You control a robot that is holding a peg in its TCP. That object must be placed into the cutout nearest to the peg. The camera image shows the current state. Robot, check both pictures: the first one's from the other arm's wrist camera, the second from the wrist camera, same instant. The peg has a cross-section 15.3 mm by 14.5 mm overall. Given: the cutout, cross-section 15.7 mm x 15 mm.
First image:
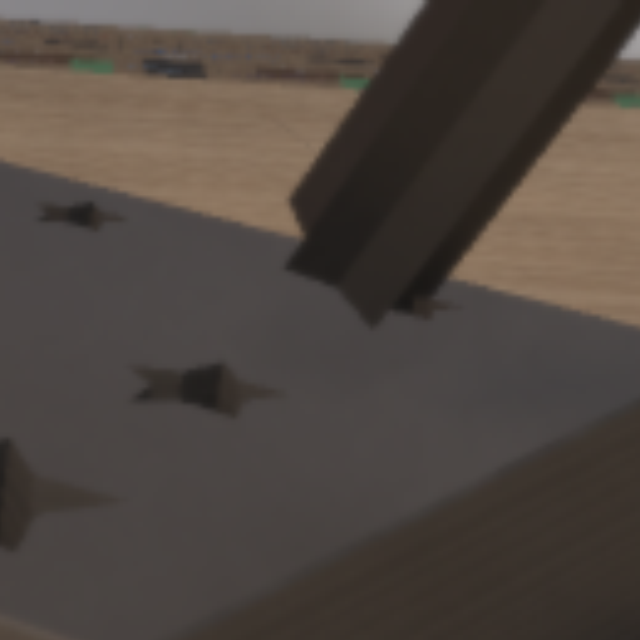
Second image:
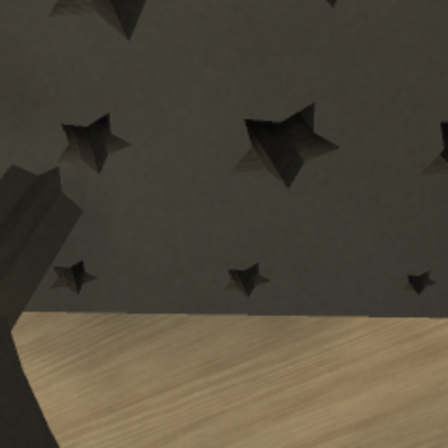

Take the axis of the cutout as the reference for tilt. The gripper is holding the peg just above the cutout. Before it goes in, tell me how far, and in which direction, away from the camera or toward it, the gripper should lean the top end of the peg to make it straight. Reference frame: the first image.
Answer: 20 degrees, away from the camera
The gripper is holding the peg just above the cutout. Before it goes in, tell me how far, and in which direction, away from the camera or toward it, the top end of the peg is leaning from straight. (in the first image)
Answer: 20 degrees, toward the camera
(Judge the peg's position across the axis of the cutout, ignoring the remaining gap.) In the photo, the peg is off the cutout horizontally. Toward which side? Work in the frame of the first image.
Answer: The right side
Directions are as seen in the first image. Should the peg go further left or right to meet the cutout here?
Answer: left
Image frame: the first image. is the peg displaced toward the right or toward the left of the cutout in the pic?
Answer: toward the right
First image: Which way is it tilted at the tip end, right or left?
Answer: left
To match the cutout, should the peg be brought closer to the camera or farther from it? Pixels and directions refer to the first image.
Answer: Farther
